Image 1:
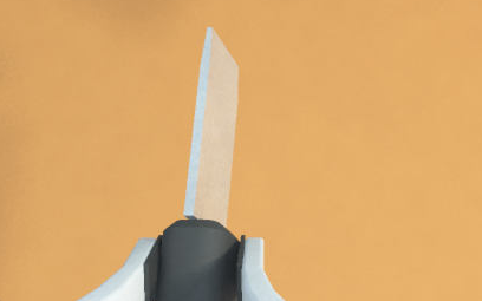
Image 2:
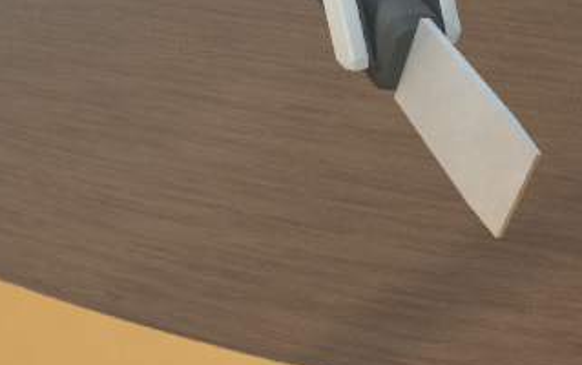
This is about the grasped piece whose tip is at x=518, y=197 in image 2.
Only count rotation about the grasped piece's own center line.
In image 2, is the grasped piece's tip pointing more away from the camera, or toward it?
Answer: Toward
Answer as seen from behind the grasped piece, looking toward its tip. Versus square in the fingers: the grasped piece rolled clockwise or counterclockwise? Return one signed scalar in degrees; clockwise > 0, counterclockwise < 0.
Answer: -16
